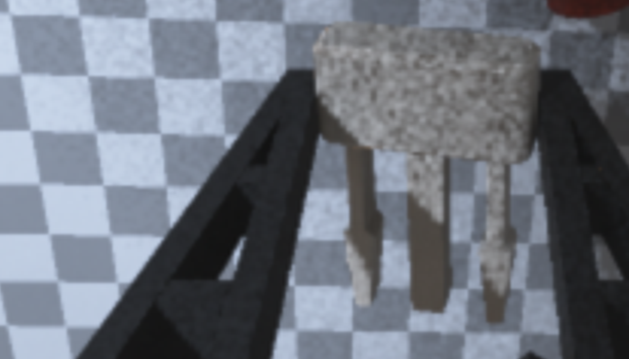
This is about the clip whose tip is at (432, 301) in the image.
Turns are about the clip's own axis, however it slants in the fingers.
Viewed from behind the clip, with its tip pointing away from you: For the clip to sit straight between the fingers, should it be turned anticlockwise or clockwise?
Anticlockwise
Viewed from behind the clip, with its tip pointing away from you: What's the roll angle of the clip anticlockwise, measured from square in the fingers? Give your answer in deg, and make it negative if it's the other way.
-11
